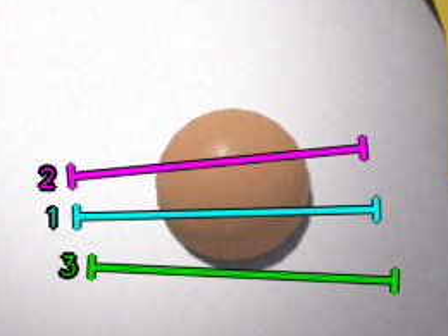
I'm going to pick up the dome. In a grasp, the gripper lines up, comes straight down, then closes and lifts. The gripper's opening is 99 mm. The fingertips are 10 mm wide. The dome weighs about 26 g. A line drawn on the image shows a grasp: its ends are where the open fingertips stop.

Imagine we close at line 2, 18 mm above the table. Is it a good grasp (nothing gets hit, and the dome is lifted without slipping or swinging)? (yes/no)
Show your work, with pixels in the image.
Open fingertips: [71, 176] and [363, 148]
Way in: clear.
The fingers overlap it by 10 mm from their tips.
They meet a corner or a slope.
That's too steep for friction to hold.
Answer: no
